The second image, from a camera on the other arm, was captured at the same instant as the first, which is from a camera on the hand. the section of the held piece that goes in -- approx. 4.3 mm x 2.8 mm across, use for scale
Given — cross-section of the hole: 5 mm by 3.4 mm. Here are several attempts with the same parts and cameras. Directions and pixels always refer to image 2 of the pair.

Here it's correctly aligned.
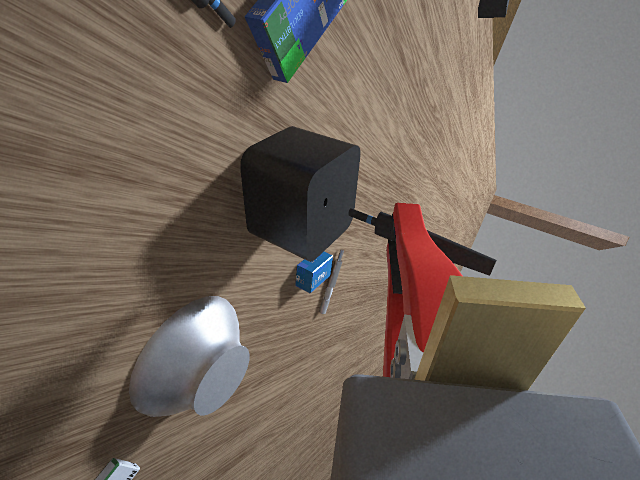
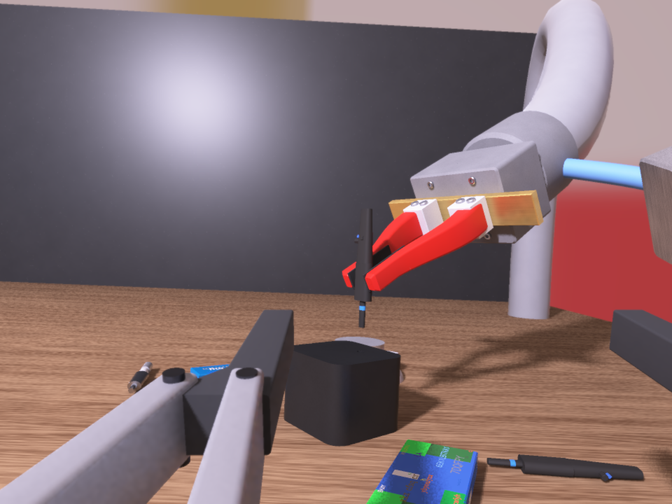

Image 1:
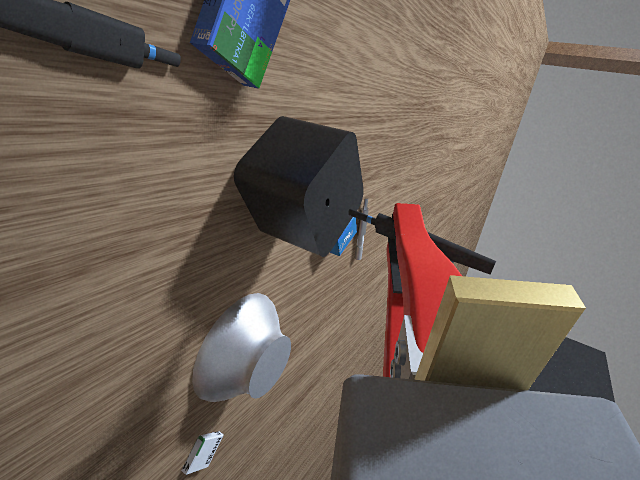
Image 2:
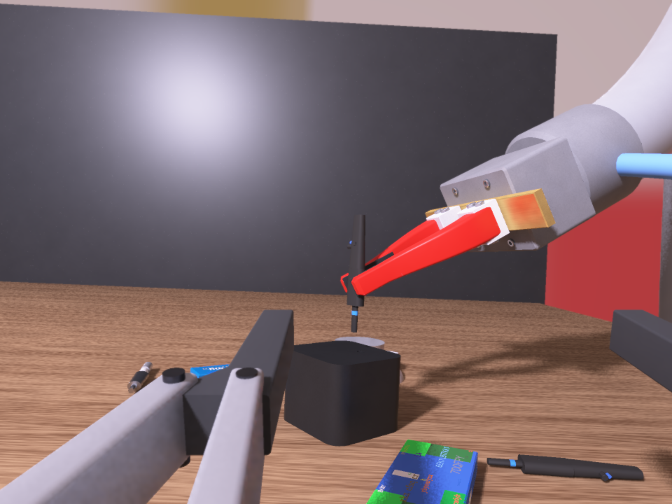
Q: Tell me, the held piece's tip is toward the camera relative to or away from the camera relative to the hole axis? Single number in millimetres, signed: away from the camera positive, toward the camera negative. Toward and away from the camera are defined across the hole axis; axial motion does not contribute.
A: 2
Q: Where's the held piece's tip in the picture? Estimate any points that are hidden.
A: (353, 332)
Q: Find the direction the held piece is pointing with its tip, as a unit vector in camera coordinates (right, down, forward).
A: [-0.05, 1.00, -0.03]
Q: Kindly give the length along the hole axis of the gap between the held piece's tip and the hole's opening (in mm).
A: 11

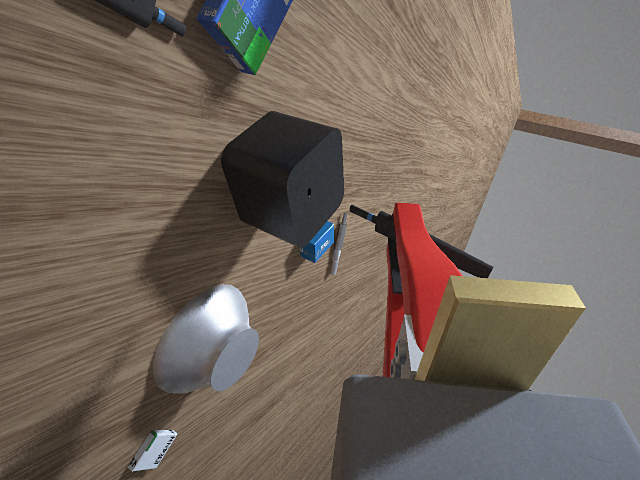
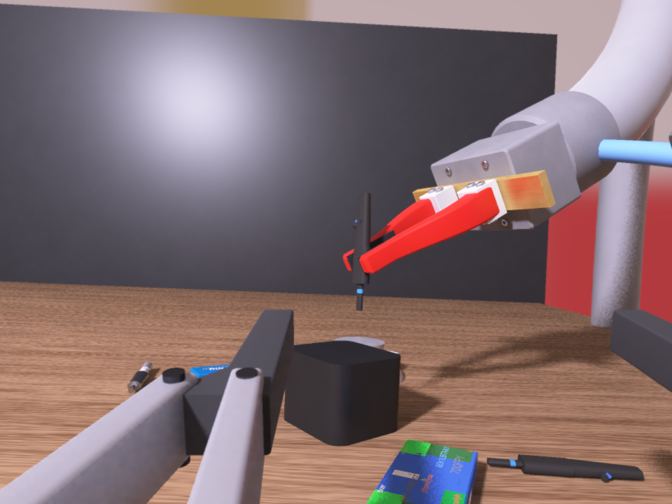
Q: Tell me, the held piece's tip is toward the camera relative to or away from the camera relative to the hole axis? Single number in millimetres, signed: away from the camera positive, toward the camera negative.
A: 0
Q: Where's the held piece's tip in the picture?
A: (359, 310)
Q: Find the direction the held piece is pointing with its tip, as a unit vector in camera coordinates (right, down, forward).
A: [-0.05, 1.00, -0.07]
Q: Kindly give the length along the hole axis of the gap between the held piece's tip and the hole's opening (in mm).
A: 23

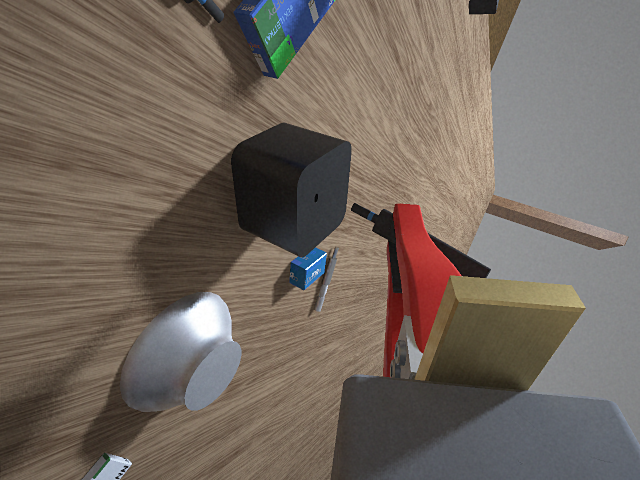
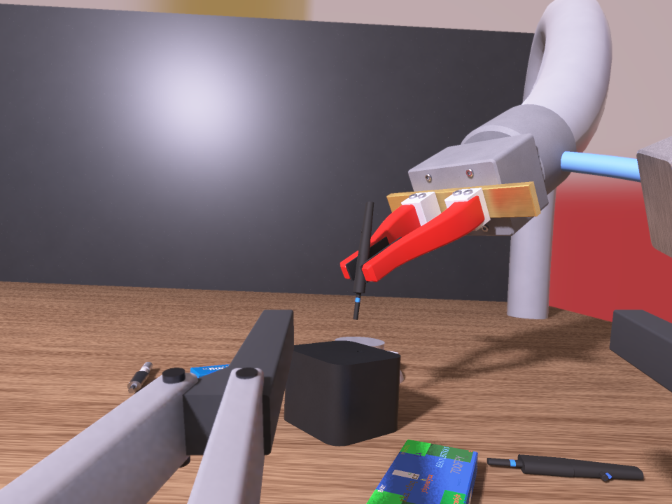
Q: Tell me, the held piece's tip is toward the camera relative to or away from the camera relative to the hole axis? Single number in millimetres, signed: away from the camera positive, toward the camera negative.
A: -3
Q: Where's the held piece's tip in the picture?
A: (355, 319)
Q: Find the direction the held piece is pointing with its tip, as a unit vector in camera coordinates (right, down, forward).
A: [-0.13, 0.99, -0.10]
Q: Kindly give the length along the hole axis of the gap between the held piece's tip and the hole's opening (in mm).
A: 18
